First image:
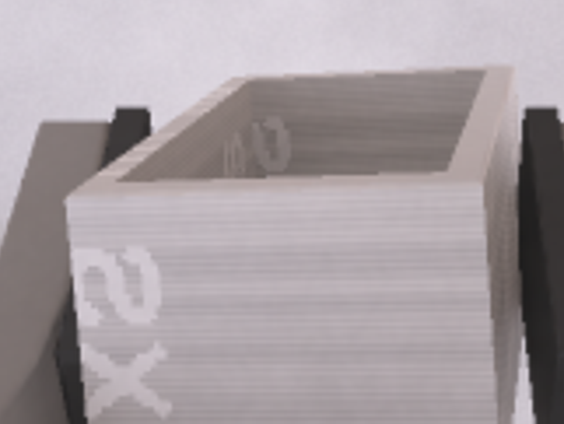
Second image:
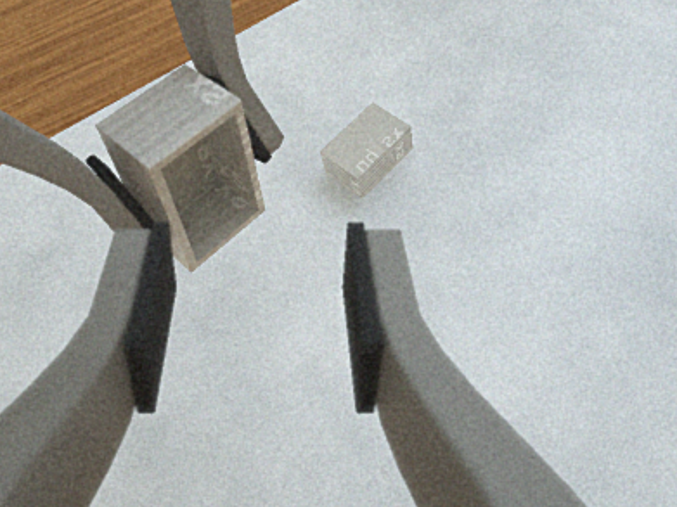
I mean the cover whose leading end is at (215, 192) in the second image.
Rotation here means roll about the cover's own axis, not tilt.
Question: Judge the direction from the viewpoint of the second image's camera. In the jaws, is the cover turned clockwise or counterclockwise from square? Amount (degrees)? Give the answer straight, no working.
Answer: 8.7° clockwise

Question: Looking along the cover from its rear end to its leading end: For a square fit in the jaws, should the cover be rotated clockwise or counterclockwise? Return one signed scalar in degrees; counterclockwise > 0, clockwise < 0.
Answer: -8.7

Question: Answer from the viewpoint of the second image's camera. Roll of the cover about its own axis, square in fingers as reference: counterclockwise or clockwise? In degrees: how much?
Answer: 8.7° clockwise

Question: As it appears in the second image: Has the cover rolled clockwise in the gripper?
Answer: Yes
